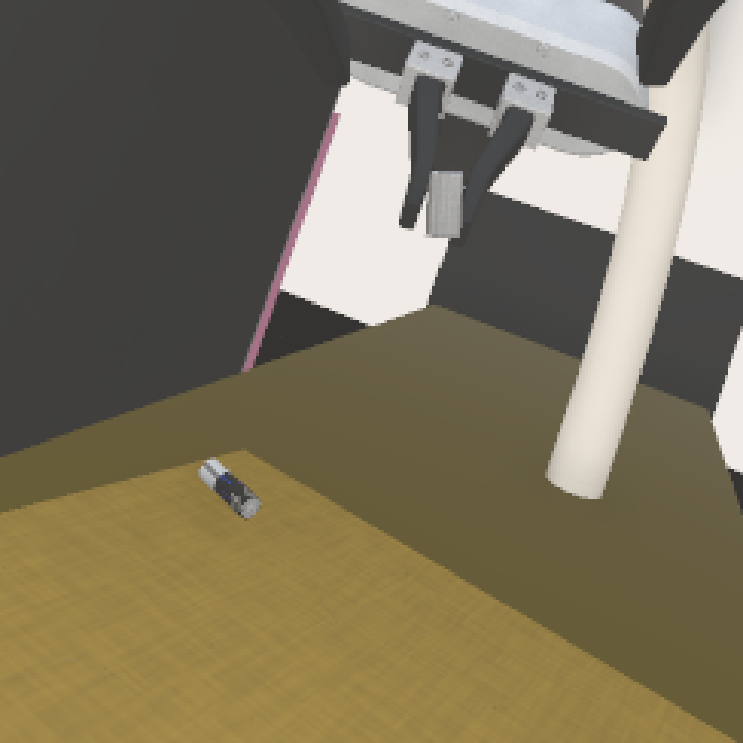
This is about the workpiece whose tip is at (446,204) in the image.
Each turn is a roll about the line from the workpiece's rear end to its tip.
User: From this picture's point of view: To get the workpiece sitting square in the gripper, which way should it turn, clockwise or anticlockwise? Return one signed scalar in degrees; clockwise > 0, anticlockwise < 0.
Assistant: 16

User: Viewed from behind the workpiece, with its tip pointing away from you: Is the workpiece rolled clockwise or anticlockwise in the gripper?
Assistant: Clockwise

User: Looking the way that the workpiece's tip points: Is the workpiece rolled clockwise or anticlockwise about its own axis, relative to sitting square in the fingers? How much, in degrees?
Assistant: Clockwise, 16 degrees

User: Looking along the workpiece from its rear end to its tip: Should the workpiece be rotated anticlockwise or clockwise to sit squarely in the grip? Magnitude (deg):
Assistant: Anticlockwise, 16 degrees
